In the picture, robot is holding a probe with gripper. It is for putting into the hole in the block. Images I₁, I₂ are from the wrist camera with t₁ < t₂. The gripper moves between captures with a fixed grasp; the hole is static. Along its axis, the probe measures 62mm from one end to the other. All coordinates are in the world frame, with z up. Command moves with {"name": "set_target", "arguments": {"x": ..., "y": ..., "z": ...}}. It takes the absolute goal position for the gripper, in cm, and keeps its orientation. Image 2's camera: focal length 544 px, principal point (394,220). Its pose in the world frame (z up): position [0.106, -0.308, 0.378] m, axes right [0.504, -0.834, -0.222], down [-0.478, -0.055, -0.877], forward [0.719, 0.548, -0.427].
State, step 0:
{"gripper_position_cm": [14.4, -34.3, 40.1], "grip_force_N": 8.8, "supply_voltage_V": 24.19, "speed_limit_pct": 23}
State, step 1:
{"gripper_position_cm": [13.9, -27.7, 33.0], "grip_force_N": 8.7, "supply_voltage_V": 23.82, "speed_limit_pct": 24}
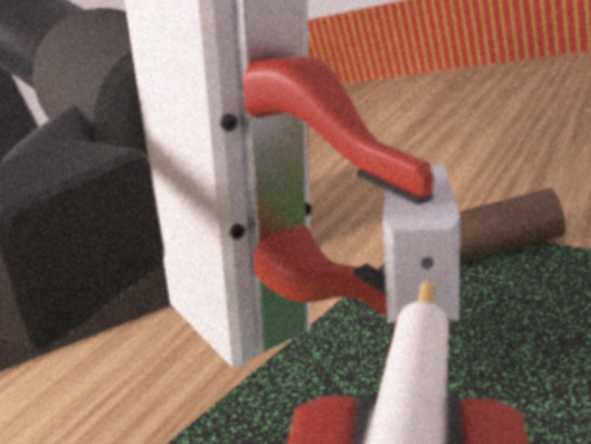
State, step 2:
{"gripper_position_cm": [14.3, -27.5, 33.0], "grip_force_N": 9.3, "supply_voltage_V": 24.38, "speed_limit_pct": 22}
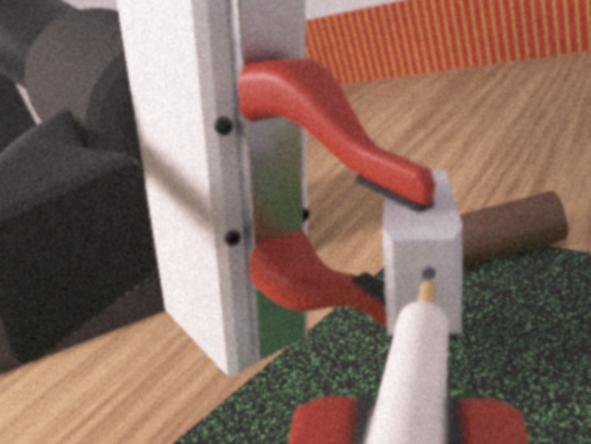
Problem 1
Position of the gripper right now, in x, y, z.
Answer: [14.3, -27.5, 33.0]
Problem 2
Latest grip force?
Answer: 9.3 N
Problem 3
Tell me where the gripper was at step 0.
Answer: [14.4, -34.3, 40.1]
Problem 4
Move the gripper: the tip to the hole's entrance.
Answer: {"name": "set_target", "arguments": {"x": 14.5, "y": -27.4, "z": 33.0}}
